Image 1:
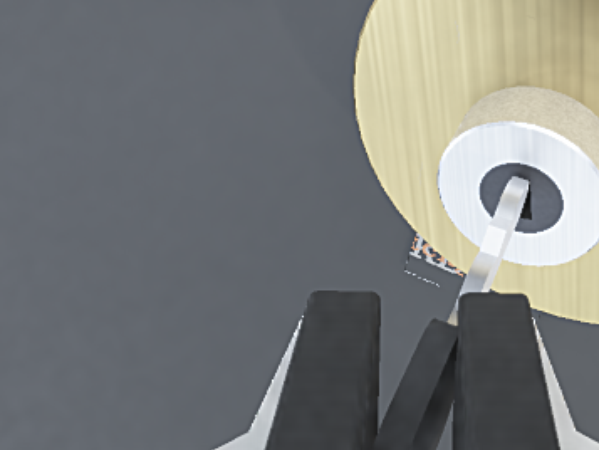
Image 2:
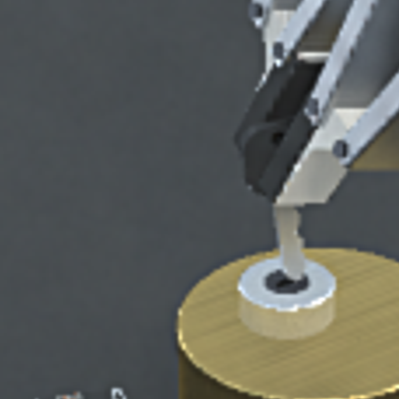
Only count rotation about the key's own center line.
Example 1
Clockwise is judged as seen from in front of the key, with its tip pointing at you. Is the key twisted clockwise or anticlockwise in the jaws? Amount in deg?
2° anticlockwise
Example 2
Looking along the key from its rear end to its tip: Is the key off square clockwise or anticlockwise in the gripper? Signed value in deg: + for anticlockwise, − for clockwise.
-2
